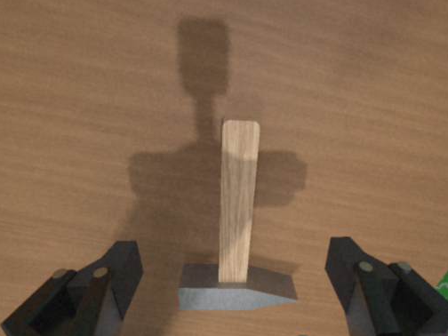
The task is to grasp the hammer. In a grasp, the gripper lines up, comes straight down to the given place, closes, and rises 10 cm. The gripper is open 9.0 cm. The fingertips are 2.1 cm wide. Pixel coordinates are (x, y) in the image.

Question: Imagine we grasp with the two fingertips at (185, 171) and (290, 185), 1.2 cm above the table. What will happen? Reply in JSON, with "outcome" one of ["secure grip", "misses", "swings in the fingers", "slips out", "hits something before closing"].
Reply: {"outcome": "swings in the fingers"}
